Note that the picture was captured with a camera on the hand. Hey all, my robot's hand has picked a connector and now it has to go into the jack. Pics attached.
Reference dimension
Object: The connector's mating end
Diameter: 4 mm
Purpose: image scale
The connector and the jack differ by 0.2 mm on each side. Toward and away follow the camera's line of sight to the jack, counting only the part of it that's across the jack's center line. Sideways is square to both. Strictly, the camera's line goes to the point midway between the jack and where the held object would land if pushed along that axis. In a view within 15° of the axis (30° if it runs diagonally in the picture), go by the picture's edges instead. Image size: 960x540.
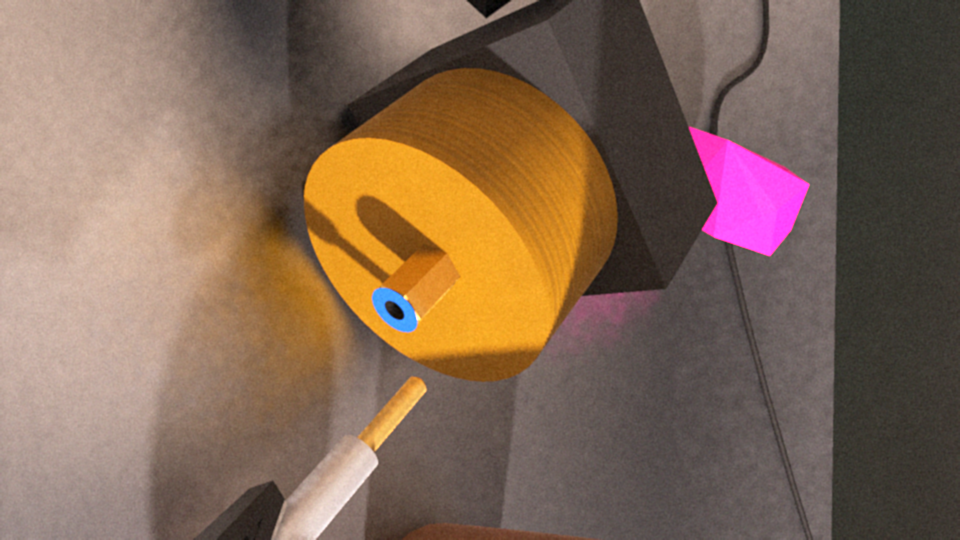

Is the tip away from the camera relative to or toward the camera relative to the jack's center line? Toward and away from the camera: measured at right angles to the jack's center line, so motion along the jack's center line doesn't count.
away
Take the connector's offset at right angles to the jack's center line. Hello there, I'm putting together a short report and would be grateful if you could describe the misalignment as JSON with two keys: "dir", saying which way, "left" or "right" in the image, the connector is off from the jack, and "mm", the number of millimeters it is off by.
{"dir": "right", "mm": 12.4}
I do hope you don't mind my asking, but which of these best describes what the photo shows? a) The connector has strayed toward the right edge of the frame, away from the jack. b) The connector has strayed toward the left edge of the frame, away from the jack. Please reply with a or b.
a
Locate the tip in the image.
(419, 382)
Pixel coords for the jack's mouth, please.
(394, 310)
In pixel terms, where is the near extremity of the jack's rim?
(398, 305)
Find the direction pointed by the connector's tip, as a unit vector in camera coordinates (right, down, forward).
[0.52, -0.57, 0.64]
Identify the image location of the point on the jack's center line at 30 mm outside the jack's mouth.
(276, 431)
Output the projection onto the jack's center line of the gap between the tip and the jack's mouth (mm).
0.2 mm
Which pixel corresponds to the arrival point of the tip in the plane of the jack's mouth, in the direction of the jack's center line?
(420, 381)
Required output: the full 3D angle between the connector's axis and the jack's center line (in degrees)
0°
